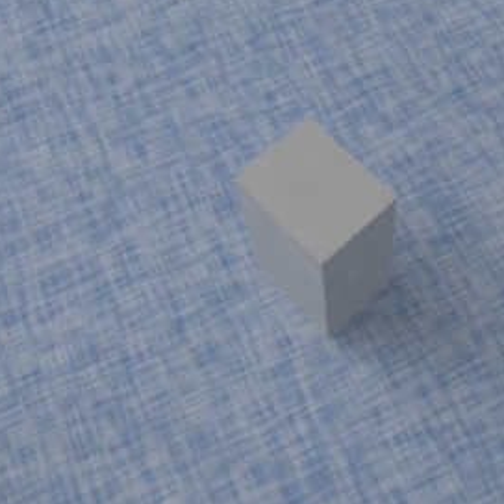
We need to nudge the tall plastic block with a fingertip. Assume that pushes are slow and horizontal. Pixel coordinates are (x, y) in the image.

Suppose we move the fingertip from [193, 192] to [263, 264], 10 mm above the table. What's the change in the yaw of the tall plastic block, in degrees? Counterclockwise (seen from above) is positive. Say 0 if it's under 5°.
35
